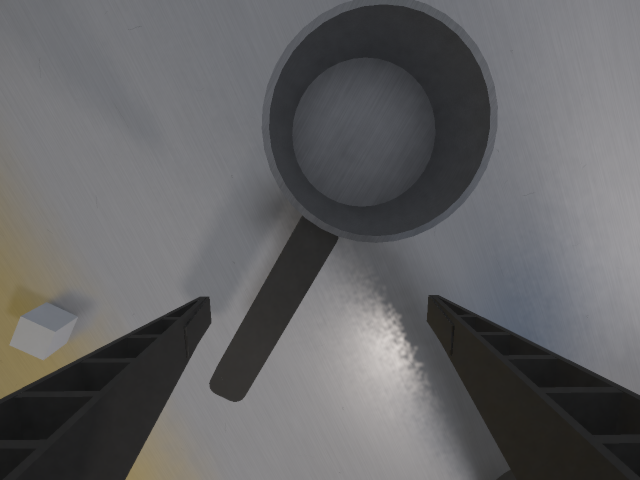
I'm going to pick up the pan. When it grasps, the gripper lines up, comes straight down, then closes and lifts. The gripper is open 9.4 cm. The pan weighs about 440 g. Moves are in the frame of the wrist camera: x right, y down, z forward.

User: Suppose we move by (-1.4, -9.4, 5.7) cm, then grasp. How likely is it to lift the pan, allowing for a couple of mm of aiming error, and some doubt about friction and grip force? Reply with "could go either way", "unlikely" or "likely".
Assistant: likely

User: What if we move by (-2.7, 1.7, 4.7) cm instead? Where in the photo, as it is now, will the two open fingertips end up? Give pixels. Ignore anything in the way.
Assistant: (187, 324) and (354, 323)

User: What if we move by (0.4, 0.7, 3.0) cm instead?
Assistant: (236, 312) and (418, 310)

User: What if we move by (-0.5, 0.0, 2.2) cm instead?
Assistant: (214, 301) and (404, 300)

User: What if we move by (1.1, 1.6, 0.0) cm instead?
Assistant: (236, 347) and (453, 345)
